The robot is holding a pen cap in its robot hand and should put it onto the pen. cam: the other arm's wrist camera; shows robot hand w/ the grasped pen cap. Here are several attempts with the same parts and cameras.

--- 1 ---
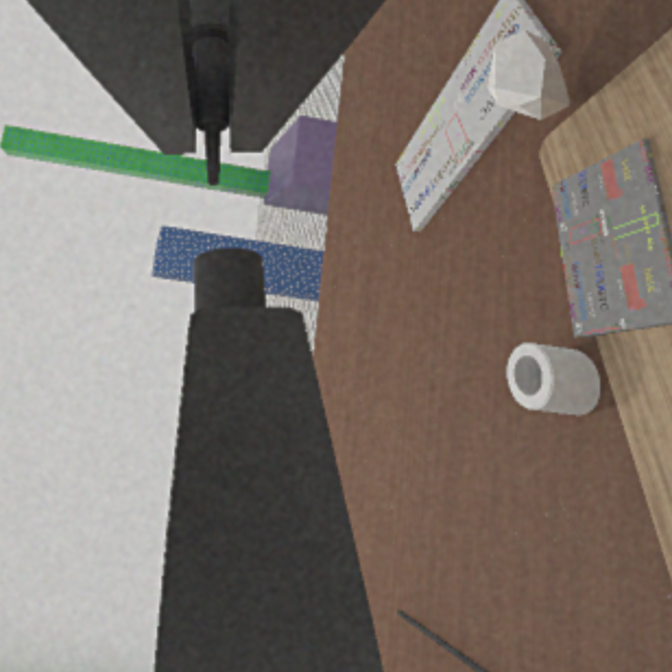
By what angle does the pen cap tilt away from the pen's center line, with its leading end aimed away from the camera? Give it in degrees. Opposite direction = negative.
8
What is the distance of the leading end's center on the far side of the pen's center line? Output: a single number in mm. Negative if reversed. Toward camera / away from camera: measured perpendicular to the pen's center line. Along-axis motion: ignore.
1.4
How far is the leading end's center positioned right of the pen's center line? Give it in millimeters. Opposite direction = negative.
2.0
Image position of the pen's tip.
(213,183)

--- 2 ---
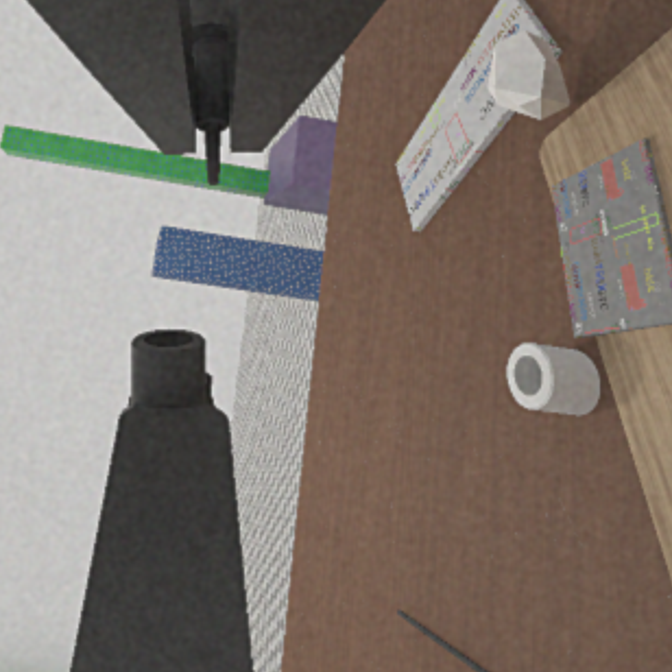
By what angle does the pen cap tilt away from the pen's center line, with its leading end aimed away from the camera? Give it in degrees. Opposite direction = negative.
-21
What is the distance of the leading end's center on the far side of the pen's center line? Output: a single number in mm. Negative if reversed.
-0.4
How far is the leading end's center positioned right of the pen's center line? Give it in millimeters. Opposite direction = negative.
-7.2
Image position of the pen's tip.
(213,183)

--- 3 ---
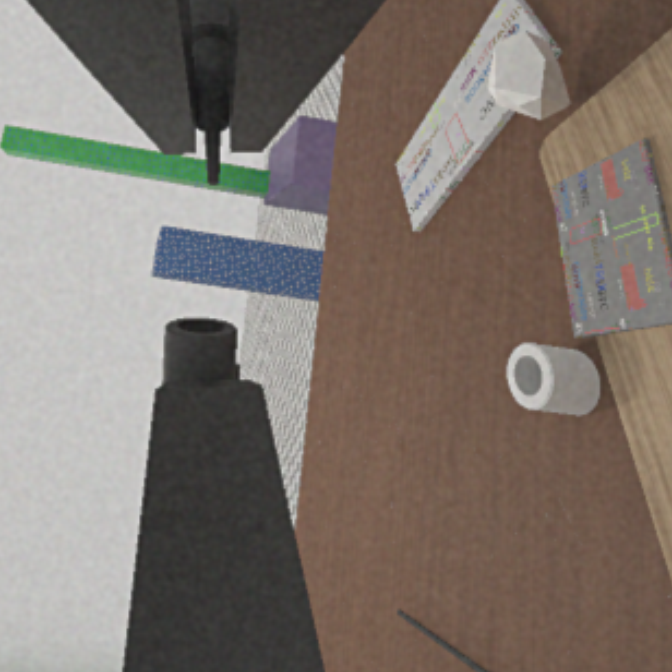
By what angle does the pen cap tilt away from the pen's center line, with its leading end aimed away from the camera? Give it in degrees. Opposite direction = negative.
-20
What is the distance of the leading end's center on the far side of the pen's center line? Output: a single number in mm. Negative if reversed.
-0.2
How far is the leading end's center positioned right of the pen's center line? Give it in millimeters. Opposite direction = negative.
-2.3
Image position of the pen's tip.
(213,183)
